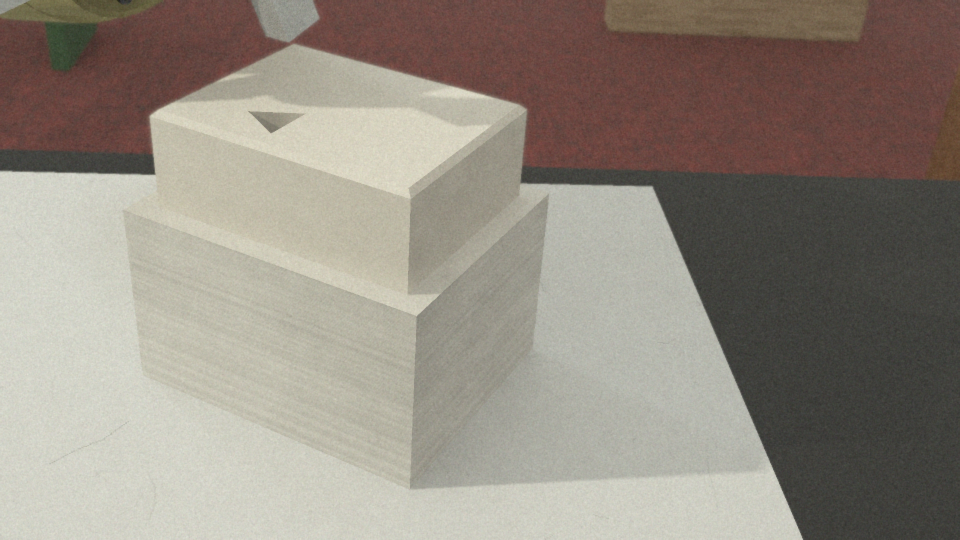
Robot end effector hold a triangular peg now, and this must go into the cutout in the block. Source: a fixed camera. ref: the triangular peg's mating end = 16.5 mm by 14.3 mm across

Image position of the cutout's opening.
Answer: [275, 119]
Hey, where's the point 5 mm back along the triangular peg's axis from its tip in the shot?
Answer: [284, 15]
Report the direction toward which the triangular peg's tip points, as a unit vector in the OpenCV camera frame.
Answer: [0.29, 0.83, 0.48]
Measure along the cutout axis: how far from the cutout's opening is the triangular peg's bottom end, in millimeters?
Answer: 25.7 mm
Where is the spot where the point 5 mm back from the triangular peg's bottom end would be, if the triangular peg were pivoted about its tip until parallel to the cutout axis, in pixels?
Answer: [291, 15]
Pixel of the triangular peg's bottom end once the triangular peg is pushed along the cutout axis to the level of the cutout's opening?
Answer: [293, 115]
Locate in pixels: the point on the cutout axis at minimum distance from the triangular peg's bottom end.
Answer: [272, 35]
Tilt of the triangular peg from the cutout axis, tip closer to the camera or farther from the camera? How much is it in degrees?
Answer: 5° closer
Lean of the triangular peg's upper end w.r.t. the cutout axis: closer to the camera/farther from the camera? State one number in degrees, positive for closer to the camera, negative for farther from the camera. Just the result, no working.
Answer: -5
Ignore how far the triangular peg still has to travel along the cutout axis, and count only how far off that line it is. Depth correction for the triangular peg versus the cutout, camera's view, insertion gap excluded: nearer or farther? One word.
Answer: nearer
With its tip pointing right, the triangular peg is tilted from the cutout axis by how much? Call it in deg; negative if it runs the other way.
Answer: +20
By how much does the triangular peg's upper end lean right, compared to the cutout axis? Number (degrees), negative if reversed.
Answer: -20
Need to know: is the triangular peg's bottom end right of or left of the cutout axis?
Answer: Right
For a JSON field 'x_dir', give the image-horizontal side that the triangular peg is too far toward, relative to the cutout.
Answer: right
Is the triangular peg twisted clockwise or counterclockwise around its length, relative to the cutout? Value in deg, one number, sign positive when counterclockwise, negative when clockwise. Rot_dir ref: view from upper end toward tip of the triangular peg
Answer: +2
